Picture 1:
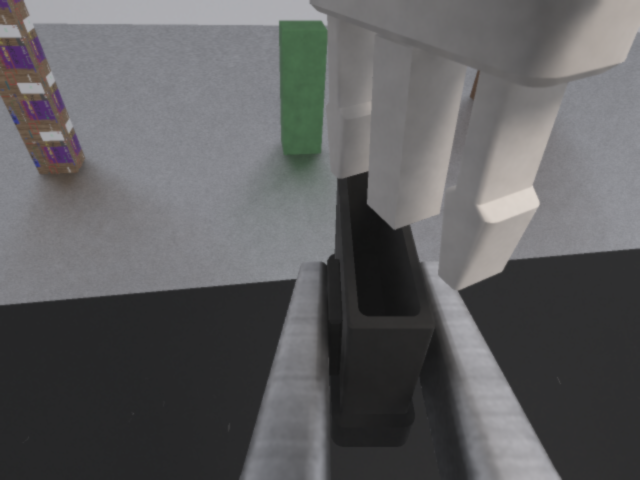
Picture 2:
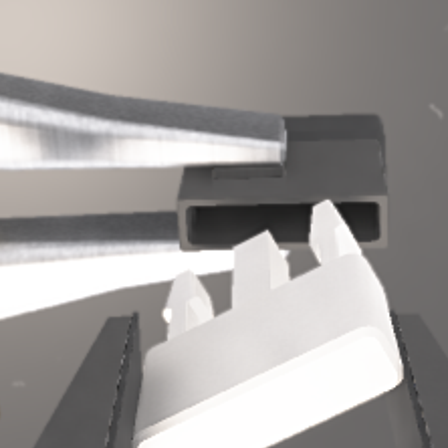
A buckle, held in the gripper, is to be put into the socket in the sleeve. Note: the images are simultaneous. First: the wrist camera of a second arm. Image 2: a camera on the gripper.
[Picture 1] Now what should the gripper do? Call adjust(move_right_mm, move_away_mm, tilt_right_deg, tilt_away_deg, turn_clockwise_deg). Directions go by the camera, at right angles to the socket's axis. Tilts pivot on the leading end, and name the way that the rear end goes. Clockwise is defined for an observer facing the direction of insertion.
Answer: adjust(-3.5, 3.4, 3, -2, 26)
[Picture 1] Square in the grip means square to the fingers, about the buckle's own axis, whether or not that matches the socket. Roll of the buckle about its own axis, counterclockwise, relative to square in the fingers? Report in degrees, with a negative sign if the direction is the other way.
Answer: 28
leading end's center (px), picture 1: (402, 211)
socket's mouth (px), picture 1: (376, 226)
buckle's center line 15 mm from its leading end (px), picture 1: (413, 111)
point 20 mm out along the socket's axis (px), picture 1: (390, 110)
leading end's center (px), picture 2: (260, 254)
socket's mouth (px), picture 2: (282, 223)
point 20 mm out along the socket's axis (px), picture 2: (281, 280)
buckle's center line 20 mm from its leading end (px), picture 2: (262, 311)
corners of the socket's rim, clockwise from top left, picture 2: (184, 206), (380, 201), (381, 241), (187, 245)
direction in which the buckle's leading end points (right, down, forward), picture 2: [0.01, -0.30, 0.95]
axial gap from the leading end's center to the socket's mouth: 6 mm
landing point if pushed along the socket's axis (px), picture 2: (261, 237)
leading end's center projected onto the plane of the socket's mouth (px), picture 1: (396, 243)
